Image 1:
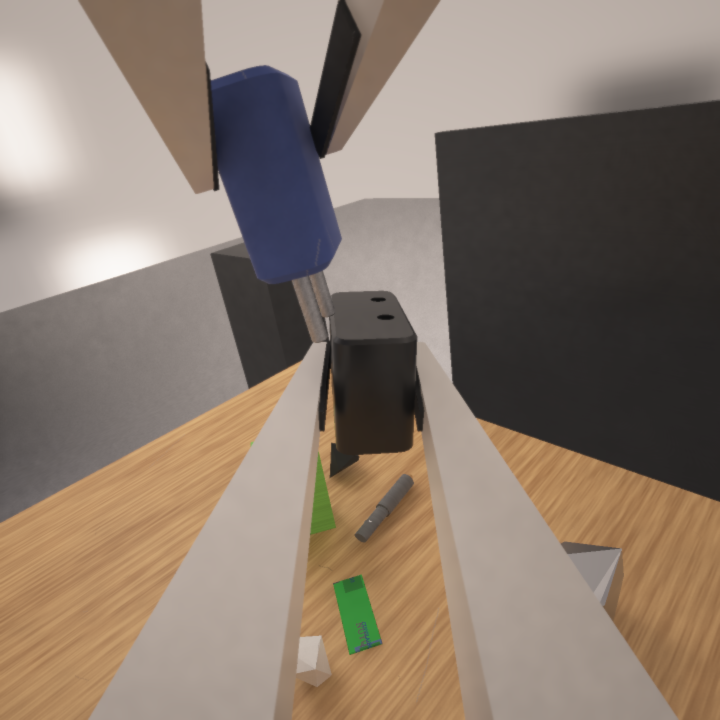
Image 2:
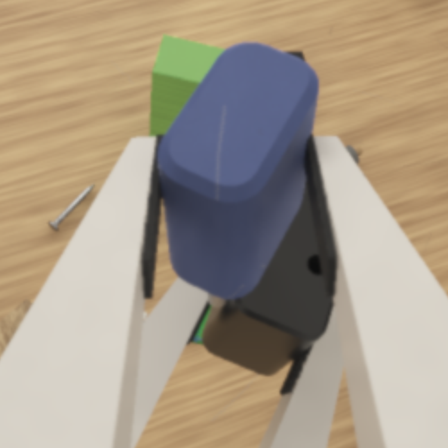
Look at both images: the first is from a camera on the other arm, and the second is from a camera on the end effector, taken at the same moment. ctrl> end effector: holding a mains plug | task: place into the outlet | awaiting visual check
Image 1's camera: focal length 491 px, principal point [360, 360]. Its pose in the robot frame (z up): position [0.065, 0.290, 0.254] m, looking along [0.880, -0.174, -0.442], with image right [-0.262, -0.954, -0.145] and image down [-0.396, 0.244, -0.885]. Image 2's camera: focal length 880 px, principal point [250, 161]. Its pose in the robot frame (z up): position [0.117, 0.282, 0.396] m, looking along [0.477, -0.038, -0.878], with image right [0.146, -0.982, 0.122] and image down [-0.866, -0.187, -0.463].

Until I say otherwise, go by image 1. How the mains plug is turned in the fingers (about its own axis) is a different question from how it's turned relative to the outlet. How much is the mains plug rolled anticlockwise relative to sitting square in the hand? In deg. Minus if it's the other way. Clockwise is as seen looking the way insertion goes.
-28

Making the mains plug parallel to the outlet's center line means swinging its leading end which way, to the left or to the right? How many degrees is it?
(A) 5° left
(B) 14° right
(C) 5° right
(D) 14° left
D

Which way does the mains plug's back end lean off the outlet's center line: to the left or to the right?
left

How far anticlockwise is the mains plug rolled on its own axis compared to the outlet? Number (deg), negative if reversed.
-9

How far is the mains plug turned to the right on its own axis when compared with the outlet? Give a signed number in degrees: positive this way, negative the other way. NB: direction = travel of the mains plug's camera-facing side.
-9

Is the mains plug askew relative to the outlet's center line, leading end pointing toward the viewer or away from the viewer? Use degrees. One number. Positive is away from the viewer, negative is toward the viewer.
1

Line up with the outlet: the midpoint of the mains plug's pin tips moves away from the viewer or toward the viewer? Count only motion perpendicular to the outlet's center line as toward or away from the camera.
away

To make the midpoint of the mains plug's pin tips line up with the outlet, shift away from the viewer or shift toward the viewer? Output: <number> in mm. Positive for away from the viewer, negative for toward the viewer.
20
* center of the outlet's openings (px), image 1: [381, 307]
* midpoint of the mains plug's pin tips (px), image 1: [325, 326]
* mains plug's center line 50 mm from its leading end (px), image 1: [265, 141]
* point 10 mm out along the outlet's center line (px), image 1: [382, 277]
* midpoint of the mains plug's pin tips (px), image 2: [236, 266]
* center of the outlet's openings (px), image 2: [327, 232]
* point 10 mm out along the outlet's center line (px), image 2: [341, 216]
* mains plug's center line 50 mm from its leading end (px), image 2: [239, 151]
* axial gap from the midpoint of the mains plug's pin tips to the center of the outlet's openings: 1 mm
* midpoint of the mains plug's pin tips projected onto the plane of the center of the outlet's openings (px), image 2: [235, 267]
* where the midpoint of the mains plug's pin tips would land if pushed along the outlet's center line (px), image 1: [325, 329]
